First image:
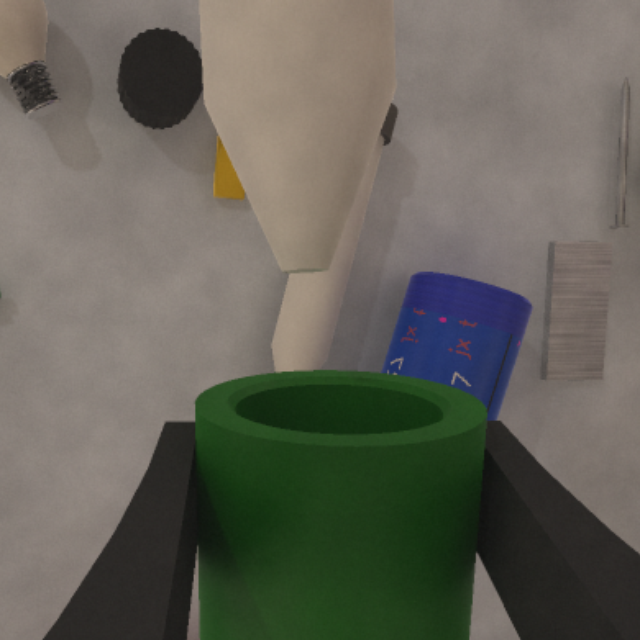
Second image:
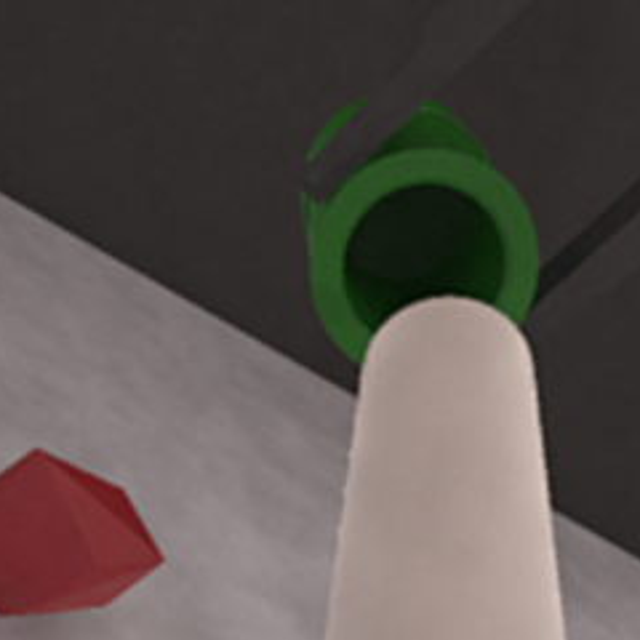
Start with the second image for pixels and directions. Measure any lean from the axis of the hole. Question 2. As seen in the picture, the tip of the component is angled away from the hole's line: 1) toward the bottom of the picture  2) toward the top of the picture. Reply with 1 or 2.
2

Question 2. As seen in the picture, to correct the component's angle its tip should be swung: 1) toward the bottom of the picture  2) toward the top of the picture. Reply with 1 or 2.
1

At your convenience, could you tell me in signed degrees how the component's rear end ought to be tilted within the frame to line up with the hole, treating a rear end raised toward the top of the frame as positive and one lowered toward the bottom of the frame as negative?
+8°

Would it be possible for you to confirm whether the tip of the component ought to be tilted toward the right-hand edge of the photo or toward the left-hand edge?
It ought to be tilted toward the left-hand edge.

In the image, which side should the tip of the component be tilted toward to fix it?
Left

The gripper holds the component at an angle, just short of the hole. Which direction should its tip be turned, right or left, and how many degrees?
Left, 6 degrees

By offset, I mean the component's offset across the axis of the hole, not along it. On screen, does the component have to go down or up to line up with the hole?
Up

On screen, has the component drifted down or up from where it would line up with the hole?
Down

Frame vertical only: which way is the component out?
Toward the bottom

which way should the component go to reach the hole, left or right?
left
